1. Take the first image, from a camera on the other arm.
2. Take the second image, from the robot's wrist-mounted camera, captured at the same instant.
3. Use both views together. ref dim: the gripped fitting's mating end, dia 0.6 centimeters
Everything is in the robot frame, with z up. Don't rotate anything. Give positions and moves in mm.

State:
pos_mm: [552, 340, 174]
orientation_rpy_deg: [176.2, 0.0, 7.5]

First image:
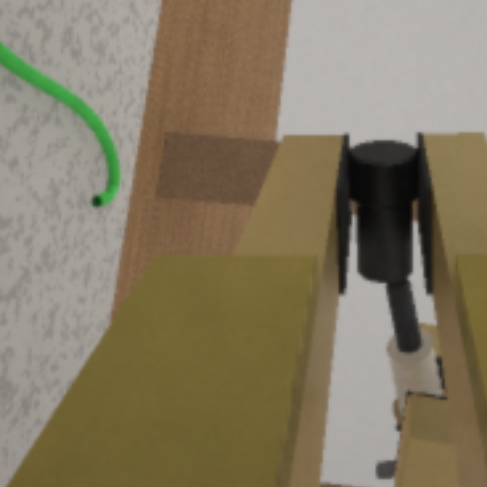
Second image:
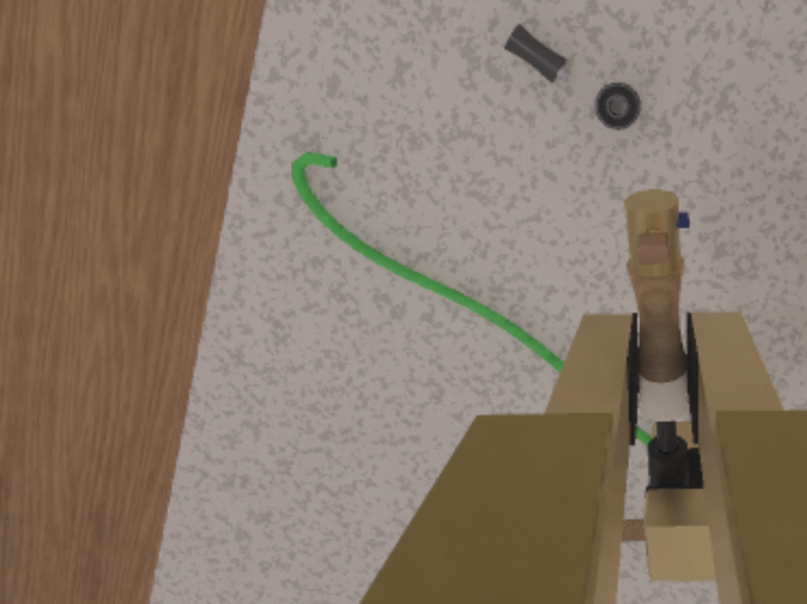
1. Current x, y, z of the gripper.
[552, 340, 174]
